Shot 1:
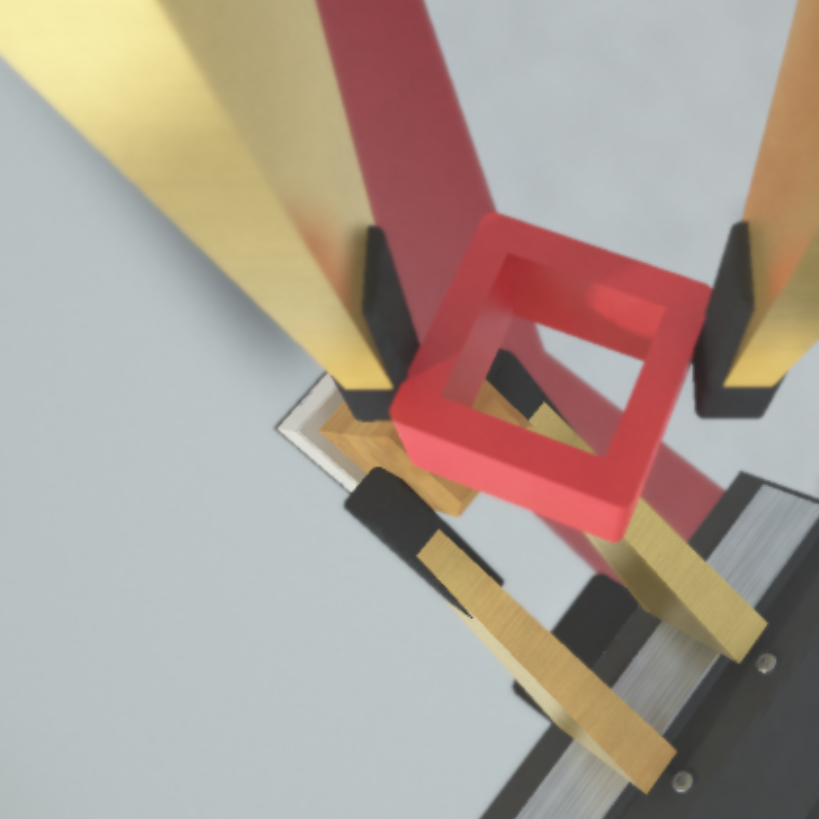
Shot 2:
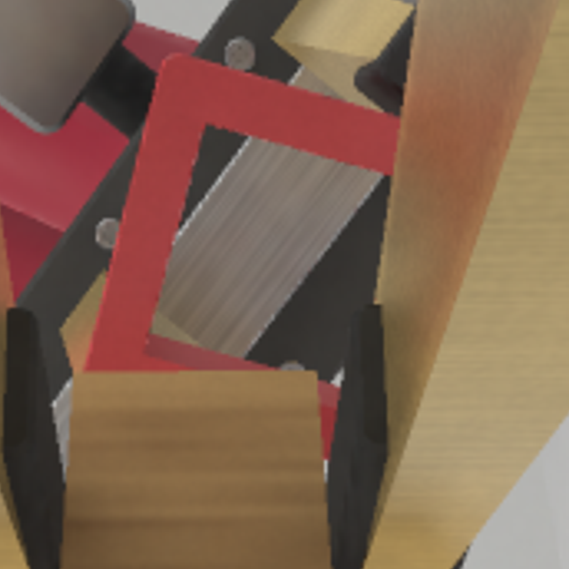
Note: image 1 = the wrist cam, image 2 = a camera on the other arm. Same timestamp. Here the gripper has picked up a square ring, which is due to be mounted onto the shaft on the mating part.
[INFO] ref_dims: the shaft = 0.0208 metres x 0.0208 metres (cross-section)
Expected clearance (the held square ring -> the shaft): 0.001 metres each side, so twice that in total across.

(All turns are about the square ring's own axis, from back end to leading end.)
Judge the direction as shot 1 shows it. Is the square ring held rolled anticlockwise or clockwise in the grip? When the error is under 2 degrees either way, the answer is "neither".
clockwise

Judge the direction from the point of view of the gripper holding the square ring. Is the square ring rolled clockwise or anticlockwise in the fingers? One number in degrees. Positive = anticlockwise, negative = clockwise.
-22

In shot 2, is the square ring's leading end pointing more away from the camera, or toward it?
toward

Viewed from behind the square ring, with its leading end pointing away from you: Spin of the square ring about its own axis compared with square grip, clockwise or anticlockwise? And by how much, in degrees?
clockwise, 22 degrees
